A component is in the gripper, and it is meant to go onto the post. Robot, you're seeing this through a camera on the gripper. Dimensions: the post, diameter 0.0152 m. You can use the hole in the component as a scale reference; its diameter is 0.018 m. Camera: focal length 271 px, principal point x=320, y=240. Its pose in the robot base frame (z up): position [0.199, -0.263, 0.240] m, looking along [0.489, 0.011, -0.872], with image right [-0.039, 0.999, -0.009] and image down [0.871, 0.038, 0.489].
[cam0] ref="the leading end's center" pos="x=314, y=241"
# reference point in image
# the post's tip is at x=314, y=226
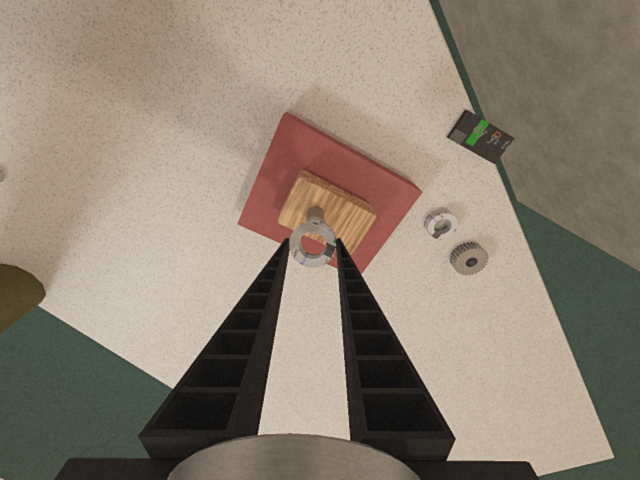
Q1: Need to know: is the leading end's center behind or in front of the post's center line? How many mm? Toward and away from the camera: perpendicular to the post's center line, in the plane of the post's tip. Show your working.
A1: Leading end at x=314, y=241, post at x=314, y=226
Gap along the axis ≈ 27.3 mm
Pushed straight on, it lands at x=315, y=224
Its miss has a component of 2.3 px toward the viewer
Scale that way ≈ 1.17 px/mm
Offset = 2.3 / 1.17 = 2.0 mm
Answer: 2.0 mm in front
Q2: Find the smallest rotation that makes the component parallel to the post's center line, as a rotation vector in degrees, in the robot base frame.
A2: [-6, 16, 0]
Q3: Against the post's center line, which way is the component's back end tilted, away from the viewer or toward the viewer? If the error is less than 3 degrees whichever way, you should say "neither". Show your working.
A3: Leading end at x=314, y=241
10 mm back along its center line: x=312, y=245
If it were straight, that would be at x=313, y=249
The difference has a component of 3.7 px toward the viewer
At about 1.33 px/mm, that's 3.7 / 1.33 = 2.8 mm
Its back end leans asin(2.8 / 10) = 16° that way, so its leading end points away from the viewer
Answer: toward
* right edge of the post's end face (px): x=322, y=226
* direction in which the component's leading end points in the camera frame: [0.10, -0.22, 0.97]
